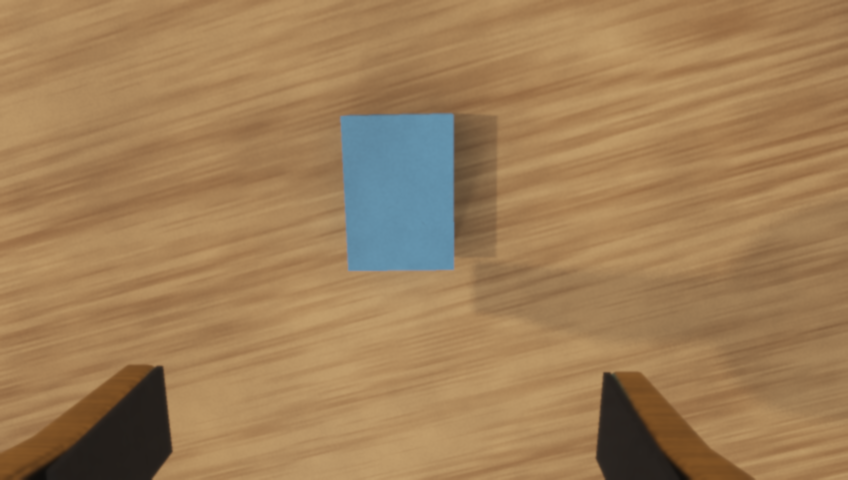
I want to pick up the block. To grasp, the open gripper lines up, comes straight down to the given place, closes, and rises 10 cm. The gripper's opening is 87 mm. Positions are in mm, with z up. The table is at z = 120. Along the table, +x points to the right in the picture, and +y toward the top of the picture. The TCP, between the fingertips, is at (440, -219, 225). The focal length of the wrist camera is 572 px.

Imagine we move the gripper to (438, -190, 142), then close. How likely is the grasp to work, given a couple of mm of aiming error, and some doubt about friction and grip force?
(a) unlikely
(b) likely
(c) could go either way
c

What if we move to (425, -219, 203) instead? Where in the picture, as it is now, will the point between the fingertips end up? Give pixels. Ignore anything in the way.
(326, 364)

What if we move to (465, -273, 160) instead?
(477, 454)

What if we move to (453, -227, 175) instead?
(442, 345)
